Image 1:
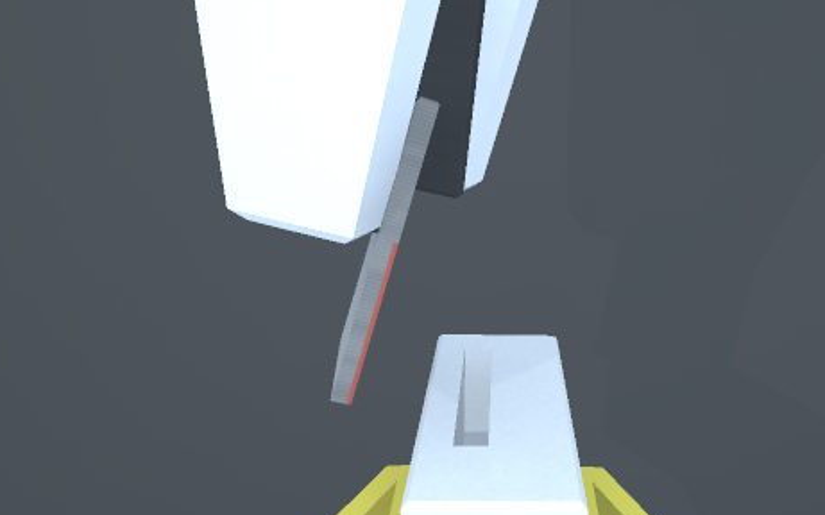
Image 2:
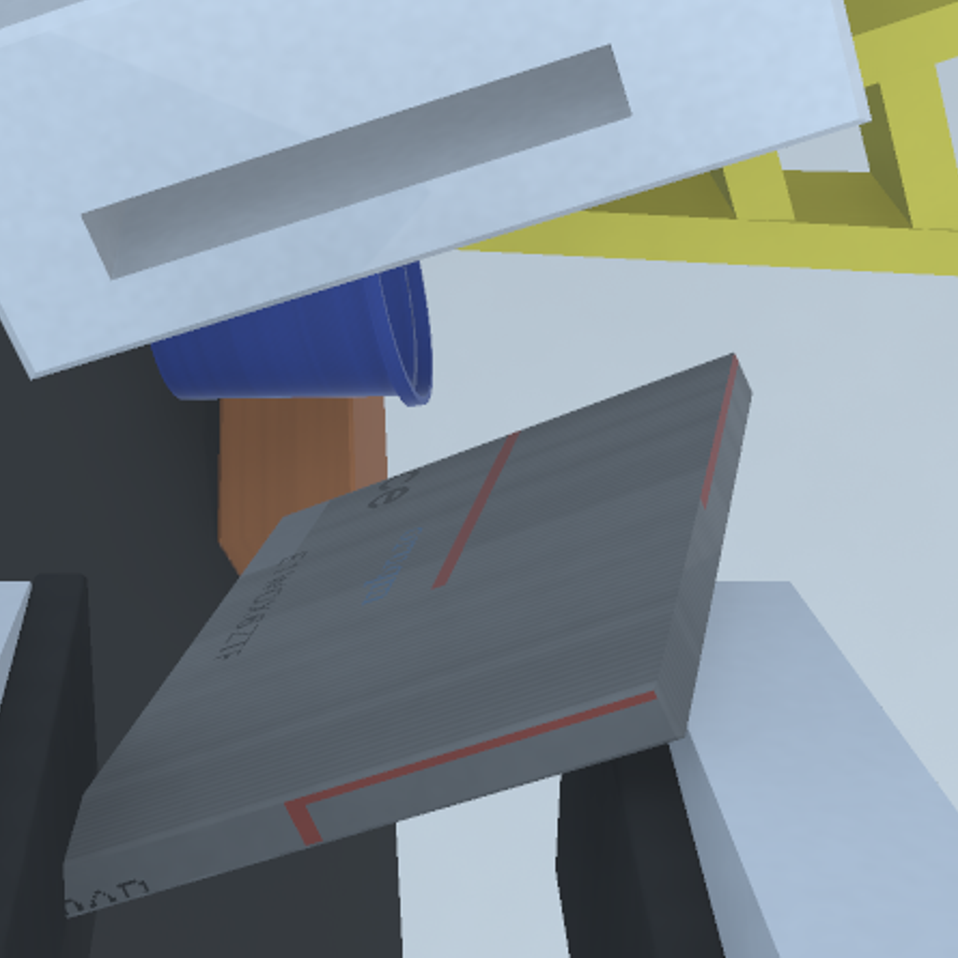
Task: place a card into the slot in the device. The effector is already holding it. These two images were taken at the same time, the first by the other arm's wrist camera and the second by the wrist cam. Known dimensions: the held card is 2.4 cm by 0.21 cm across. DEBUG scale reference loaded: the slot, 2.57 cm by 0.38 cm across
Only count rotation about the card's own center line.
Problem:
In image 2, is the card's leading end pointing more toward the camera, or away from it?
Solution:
away

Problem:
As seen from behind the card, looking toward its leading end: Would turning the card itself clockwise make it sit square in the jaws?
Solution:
yes

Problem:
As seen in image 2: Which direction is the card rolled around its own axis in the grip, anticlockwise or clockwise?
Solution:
anticlockwise

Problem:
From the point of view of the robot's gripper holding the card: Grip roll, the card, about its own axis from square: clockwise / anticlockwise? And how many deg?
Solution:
26° anticlockwise

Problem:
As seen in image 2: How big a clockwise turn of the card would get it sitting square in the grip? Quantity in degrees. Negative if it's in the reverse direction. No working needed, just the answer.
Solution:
26
